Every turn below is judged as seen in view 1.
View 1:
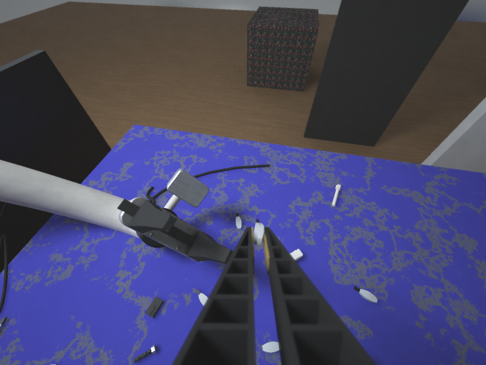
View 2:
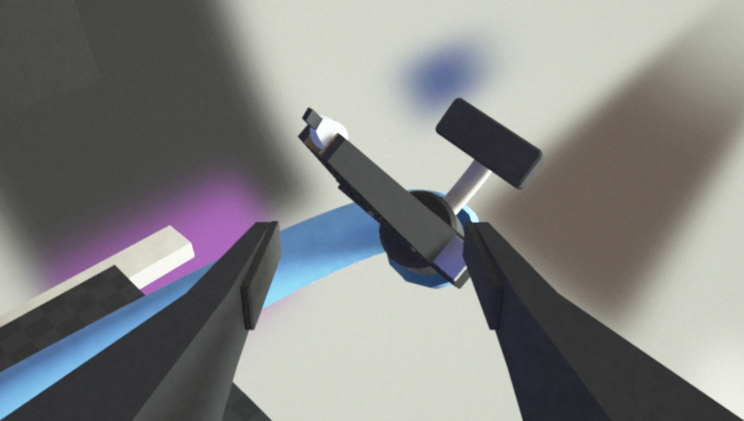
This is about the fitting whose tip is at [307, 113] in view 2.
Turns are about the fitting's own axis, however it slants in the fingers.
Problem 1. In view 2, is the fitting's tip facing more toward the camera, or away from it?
Toward
